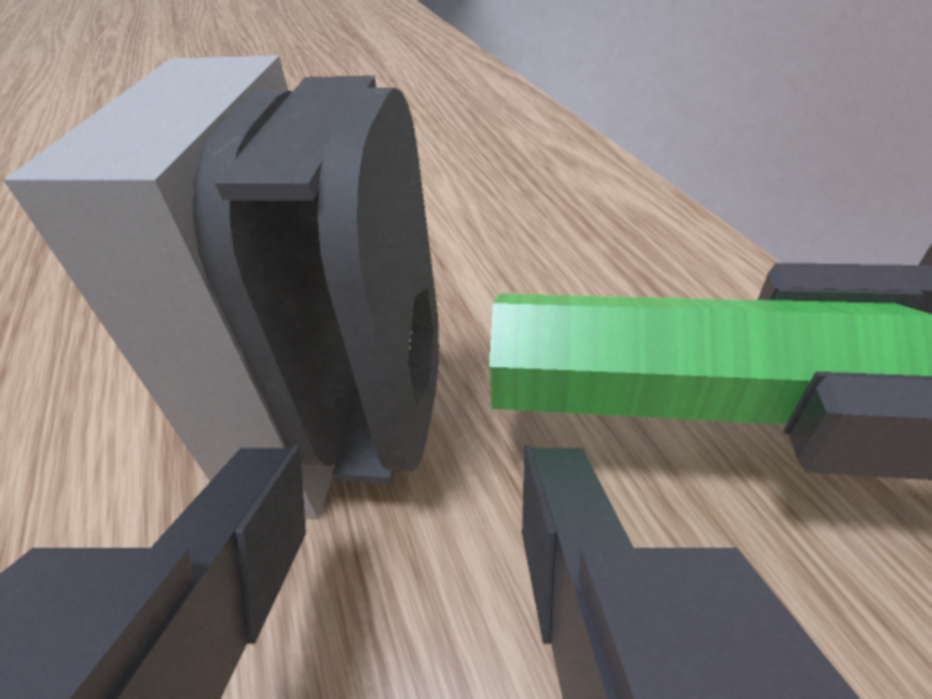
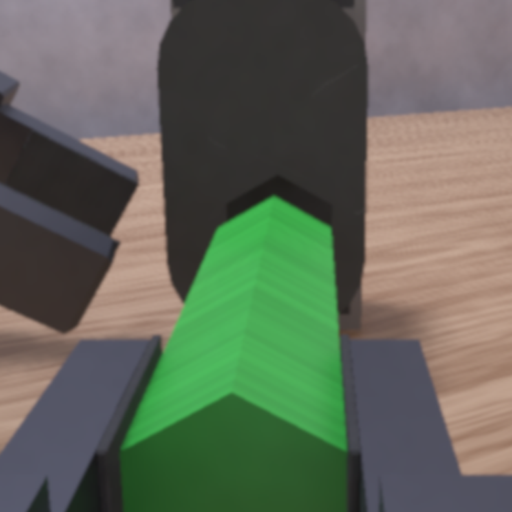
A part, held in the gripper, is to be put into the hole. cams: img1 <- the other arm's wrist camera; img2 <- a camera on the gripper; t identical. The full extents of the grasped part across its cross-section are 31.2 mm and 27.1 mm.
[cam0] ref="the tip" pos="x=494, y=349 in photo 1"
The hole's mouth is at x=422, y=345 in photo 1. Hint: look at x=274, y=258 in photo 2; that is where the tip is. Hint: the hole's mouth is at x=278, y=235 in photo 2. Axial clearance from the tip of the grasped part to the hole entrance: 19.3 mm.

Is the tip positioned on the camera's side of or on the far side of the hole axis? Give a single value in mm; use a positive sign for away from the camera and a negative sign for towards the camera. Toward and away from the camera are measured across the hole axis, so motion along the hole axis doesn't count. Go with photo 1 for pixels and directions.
0.2
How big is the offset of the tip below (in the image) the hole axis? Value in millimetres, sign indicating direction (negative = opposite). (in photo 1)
0.2
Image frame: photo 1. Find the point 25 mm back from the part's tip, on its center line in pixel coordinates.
x=592, y=353
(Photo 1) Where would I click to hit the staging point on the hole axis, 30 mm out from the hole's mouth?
x=536, y=350
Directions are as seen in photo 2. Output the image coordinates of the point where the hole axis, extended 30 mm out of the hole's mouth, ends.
x=272, y=272
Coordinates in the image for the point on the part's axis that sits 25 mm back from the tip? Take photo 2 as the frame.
x=268, y=295
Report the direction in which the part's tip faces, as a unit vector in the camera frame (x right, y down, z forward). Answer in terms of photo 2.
[0.00, -0.25, 0.97]
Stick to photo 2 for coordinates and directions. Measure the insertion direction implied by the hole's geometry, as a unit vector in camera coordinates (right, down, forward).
[0.00, -0.25, 0.97]
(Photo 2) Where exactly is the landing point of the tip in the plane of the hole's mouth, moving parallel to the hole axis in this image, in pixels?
x=278, y=236
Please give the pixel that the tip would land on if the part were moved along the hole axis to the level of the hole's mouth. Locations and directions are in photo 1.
x=422, y=346
